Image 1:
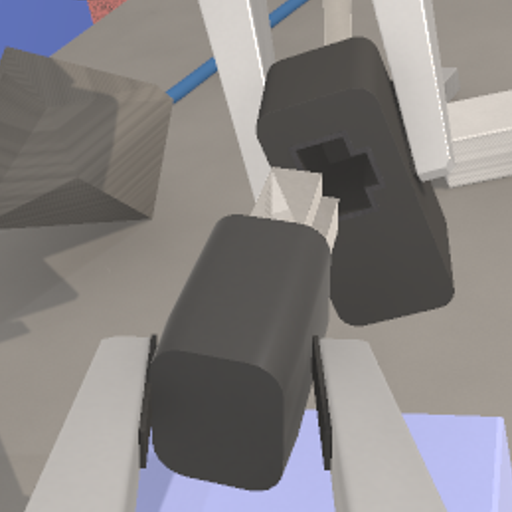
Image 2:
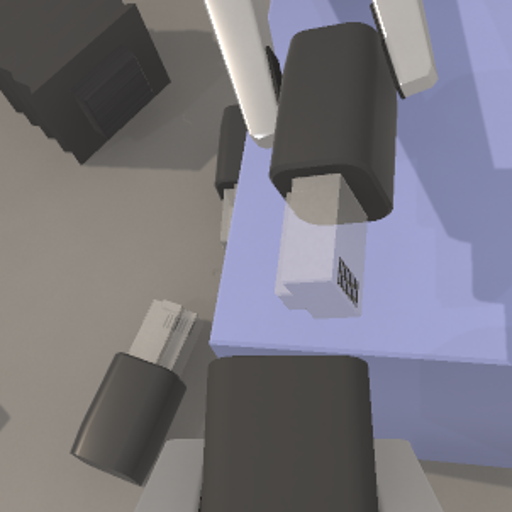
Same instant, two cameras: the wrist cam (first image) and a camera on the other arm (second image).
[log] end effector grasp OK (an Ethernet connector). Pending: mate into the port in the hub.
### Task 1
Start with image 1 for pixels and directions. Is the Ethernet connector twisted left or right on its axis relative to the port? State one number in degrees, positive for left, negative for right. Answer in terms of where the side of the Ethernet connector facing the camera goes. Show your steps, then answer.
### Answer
Across its tip, its midline runs from (264, 203) to (329, 212)
Matched to the port, that would run from (266, 214) to (327, 201)
So it's rolled about 22° right
Answer: -22
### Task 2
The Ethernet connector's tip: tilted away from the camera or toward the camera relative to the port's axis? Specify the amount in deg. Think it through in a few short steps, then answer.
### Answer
Tip at (296, 208)
30 mm back along its center line: (238, 362)
If it were straight, that would be at (277, 374)
The difference has a component of 4.5 px toward the camera
At about 7.52 px/mm, that's 4.5 / 7.52 = 0.6 mm
Its back end leans asin(0.6 / 30) = 1° that way, so its tip points away from the camera
Answer: away, 1°
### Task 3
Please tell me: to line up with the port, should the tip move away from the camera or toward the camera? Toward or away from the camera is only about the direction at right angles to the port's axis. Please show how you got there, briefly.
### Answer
Image 1: tip at (296, 208), port at (334, 178)
Image 2: tip at (322, 300), port at (296, 399)
Let g be the gap along the axis, d the offset away from image 1's camera, and s the offset to the right in image 1
s ≈ -4.7 mm
In image 1 it looks 4.2 mm out along the axis: 0.54 g + 0.84 d + 0.03 s = 4.2
In image 2 it looks 11.7 mm out along the axis: 0.93 g - 0.33 d - 0.14 s = 11.7
Solving: g = 11.2 mm, d = -2.0 mm
Answer: away
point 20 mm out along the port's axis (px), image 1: (328, 267)
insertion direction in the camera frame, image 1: [0.14, -0.38, 0.92]
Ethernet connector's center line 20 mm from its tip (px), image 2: (334, 165)
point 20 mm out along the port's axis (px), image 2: (293, 254)
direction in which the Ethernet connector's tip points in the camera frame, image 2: [-0.11, 0.83, -0.54]
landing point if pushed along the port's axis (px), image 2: (325, 386)
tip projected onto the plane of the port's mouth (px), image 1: (302, 163)
